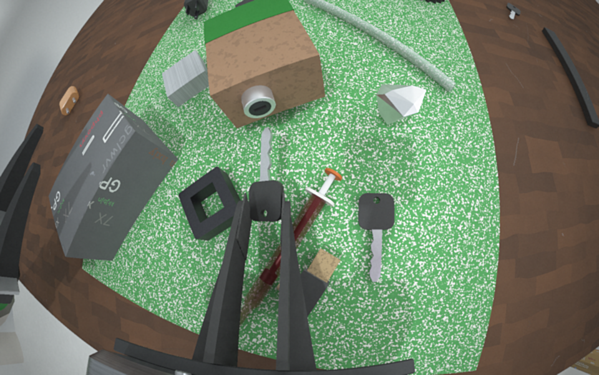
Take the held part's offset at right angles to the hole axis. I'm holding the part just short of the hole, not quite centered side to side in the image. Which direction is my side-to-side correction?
Leftward.

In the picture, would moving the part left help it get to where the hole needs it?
Yes

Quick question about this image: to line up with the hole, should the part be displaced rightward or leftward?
It should be displaced leftward.

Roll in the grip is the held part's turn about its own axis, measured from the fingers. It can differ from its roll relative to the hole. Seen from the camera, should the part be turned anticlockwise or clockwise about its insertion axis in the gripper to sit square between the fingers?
Clockwise

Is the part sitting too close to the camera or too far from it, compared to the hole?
Too far

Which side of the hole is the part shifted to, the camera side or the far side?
The far side, 8 mm.

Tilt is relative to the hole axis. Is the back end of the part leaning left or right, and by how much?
Left, 16°

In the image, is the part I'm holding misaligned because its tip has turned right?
Yes

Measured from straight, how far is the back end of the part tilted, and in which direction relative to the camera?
11°, away from the camera

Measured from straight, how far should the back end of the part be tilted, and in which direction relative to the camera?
11°, toward the camera
